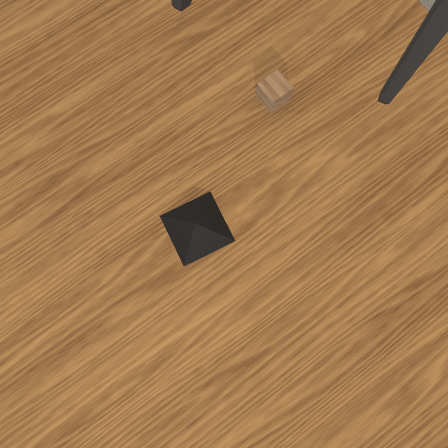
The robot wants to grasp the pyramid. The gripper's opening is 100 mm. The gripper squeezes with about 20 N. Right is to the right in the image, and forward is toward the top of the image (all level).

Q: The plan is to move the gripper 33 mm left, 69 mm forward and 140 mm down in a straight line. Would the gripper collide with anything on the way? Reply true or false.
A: true
